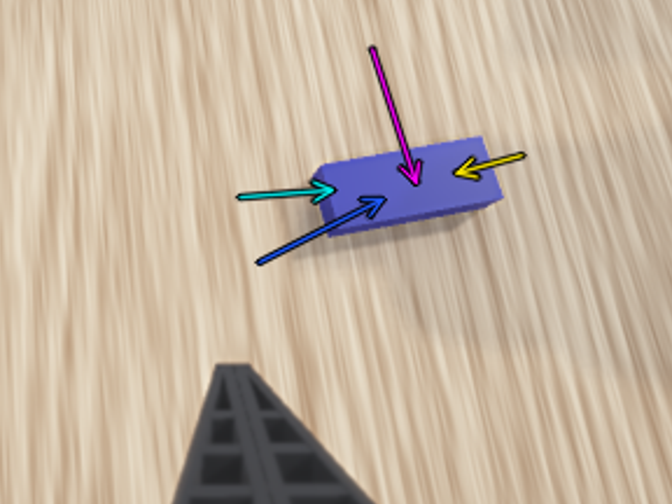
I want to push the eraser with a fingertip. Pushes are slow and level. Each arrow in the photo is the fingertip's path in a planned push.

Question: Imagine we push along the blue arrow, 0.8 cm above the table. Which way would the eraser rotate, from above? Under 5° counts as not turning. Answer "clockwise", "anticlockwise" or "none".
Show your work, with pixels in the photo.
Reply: The push goes from (259, 262) to (382, 199).
In the photo, it goes mostly right.
The center of mass is at (404, 187).
The push's line passes through the center of mass.
Pushing right, through the center of mass, slides it with almost no turn.
Answer: none
